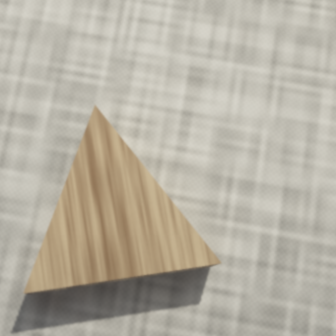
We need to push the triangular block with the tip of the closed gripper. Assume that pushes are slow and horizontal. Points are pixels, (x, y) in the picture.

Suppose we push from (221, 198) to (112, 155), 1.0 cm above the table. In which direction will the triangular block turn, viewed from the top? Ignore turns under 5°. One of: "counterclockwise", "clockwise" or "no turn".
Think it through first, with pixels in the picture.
In the picture, it goes mostly left.
The center of mass is at (112, 221).
The push's line passes above the center of mass.
Pushing left, above the center of mass, turns it counterclockwise.
Answer: counterclockwise
